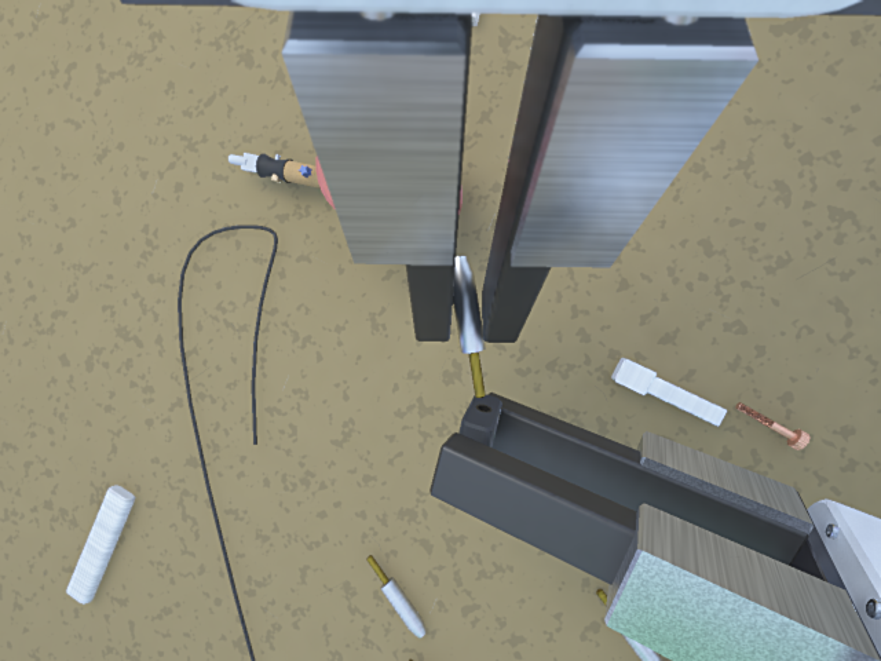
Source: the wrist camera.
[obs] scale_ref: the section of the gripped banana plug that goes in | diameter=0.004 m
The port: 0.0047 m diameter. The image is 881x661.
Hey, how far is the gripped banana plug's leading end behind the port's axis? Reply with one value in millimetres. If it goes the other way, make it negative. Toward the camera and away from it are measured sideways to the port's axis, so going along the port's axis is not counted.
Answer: -1.4
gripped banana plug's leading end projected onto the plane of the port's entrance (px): (478, 408)
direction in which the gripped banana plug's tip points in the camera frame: [0.16, 0.98, 0.11]
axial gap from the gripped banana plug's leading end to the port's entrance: 5.0 mm
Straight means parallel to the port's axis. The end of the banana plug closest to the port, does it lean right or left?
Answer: It leans right.
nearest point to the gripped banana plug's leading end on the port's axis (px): (486, 396)
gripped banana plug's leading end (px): (480, 397)
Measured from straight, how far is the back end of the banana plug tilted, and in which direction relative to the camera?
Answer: 10°, away from the camera
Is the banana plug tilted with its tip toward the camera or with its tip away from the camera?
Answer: It's tilted 10° with its tip toward the camera.
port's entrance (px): (483, 408)
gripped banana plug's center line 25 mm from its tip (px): (470, 331)
